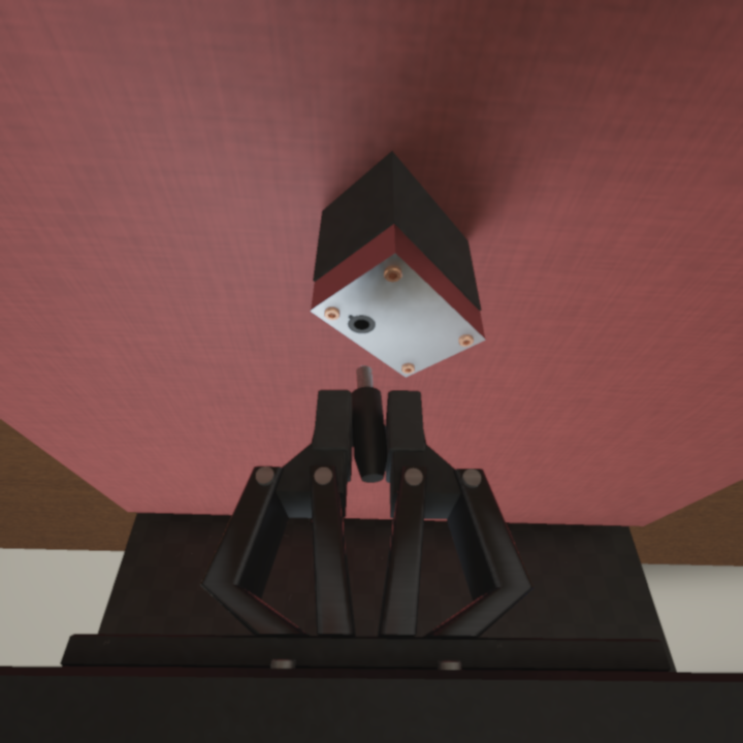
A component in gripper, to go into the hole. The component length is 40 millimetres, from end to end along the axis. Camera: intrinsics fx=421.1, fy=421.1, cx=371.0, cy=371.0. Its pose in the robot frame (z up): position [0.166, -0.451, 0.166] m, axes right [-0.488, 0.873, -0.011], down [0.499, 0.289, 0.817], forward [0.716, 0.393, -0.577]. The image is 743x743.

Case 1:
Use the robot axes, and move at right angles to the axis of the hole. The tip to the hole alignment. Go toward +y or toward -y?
-y
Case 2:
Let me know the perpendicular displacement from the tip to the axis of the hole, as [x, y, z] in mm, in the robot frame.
[-0.6, -1.7, 0.0]
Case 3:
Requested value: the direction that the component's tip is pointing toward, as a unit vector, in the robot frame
[0.05, -0.07, -1.00]
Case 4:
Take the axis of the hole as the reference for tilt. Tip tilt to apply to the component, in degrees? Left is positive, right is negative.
-4.9°
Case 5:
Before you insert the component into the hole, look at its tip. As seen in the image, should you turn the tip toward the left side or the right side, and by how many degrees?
The right side, 4.9 degrees
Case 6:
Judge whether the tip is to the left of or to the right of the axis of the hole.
right
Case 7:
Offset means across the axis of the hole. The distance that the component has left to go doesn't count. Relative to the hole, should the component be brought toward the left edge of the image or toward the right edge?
It should be brought toward the left edge.
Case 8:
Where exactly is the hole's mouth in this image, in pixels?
(361, 324)
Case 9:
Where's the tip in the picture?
(363, 368)
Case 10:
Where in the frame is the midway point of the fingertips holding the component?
(369, 410)
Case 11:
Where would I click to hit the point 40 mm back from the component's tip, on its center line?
(372, 478)
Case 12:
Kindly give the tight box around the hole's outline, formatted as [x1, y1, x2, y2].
[353, 319, 369, 329]
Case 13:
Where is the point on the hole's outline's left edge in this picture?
(353, 324)
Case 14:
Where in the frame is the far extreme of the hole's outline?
(361, 330)
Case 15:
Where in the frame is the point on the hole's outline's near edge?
(361, 319)
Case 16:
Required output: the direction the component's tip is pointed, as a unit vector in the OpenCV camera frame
[-0.08, -0.81, 0.58]
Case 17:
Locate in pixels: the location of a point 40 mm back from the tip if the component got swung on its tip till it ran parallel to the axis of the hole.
(360, 479)
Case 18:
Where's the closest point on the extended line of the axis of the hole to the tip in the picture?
(360, 366)
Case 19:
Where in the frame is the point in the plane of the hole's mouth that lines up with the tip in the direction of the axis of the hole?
(364, 327)
